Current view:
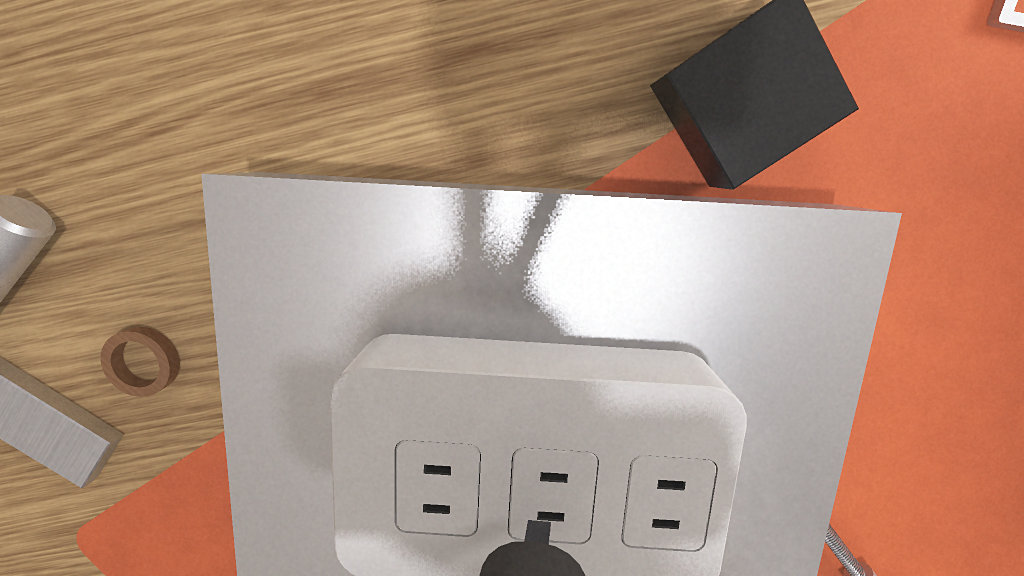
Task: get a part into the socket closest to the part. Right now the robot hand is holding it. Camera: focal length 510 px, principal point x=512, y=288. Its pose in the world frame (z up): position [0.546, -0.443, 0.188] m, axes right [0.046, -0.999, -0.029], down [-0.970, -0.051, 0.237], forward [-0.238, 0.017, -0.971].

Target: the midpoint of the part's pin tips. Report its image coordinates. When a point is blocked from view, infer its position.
x=539, y=542
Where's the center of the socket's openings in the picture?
x=552, y=497
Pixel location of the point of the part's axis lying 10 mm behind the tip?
x=535, y=568
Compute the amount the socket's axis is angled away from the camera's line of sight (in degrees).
36°
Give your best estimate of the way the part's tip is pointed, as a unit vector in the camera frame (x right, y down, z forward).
[0.14, -0.20, 0.97]
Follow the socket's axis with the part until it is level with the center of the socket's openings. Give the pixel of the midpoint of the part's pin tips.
x=538, y=529
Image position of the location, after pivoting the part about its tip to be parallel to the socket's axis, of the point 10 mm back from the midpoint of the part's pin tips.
x=540, y=570
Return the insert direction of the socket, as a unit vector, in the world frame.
[0.00, 0.00, -1.00]
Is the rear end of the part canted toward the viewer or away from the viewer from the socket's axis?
Toward
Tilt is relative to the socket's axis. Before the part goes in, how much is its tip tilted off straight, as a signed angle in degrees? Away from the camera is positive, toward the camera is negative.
+2°
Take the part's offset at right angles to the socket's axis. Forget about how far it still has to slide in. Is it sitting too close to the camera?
No
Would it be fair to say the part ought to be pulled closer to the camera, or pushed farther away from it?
pulled
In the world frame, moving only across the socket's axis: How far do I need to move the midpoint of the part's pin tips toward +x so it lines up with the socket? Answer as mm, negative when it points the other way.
11
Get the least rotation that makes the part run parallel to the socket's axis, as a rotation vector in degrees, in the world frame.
[7, -2, 0]
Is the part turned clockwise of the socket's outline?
No.
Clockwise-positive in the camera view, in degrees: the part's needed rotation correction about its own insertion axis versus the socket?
3°
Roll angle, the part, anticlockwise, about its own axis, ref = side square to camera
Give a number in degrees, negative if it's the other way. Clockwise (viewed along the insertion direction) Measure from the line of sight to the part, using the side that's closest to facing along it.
6
